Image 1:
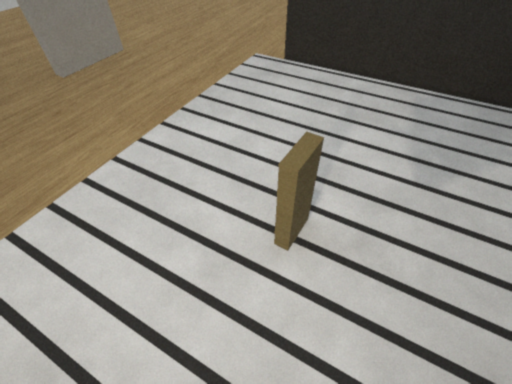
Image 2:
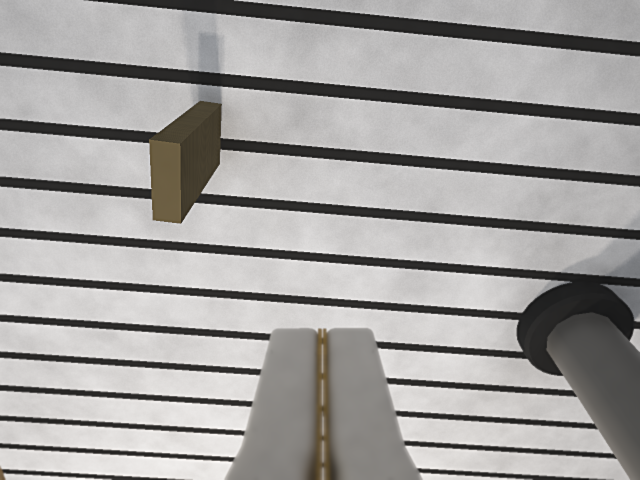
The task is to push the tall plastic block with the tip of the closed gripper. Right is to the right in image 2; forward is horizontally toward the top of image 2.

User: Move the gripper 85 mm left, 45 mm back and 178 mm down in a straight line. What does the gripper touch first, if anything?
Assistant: The tall plastic block
